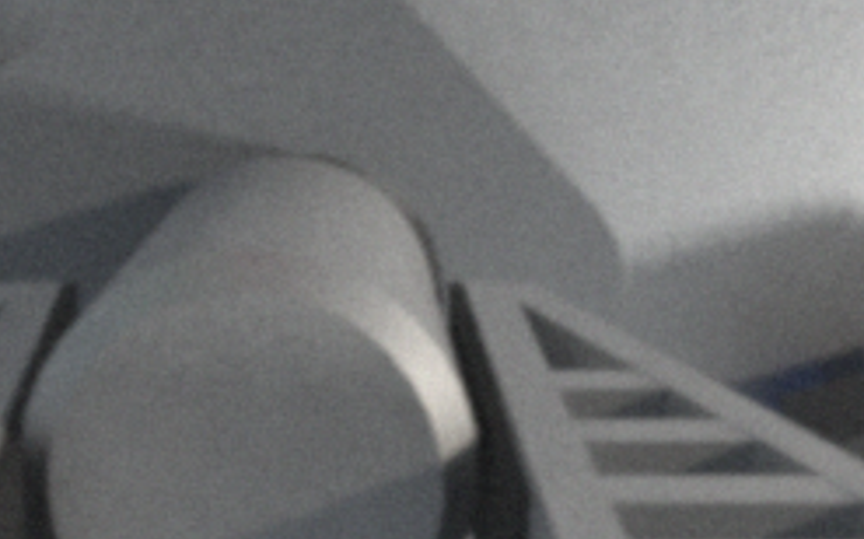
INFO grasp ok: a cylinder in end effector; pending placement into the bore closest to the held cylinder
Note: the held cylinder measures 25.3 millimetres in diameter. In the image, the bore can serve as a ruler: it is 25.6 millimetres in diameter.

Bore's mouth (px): [300, 298]
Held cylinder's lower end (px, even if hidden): [285, 300]
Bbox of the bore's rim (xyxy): [156, 154, 443, 438]
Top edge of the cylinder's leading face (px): [285, 178]
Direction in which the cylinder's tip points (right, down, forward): [0.04, -0.20, 0.98]
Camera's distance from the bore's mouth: 16.4 cm

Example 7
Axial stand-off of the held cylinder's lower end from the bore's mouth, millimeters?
Unclear from nearly end-on: about 0 to 5 mm. A side view would help.
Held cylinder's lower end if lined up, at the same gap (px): [300, 302]
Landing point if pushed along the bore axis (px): [285, 296]

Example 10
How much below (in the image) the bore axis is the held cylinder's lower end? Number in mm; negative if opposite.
-0.2

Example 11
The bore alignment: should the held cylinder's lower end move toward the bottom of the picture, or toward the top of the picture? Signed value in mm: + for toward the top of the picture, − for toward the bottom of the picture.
-0.2

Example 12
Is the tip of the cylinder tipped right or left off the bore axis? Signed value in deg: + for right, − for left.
2

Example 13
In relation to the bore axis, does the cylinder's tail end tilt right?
No

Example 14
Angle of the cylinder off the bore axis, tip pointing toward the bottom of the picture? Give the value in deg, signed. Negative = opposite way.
0
